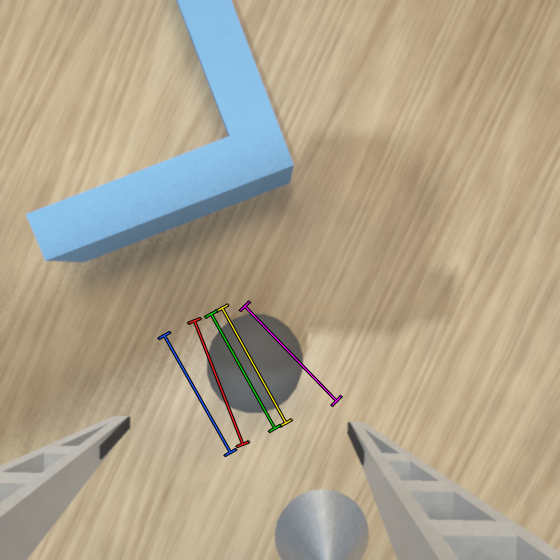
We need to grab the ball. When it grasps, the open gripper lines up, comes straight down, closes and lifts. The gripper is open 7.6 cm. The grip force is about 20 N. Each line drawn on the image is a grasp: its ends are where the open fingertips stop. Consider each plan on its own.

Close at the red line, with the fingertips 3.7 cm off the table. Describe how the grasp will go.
It slips out as the fingers close.

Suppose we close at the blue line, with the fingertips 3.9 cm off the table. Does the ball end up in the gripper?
No

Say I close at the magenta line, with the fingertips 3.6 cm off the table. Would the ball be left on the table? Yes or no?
Yes
